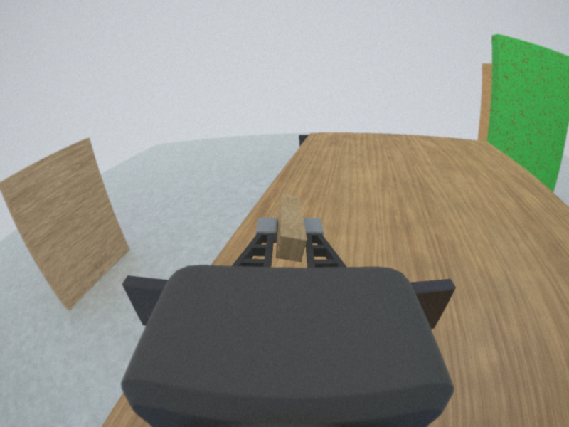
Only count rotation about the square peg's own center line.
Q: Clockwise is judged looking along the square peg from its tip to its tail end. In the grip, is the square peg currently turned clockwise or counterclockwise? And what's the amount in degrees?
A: Counterclockwise, 11°
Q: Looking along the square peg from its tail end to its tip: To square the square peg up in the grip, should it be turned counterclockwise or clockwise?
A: Counterclockwise
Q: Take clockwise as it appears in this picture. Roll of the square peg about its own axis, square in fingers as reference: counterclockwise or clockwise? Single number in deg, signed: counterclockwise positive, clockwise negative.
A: -11
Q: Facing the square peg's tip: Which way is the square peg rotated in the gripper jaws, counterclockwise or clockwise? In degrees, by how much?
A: Counterclockwise, 11°
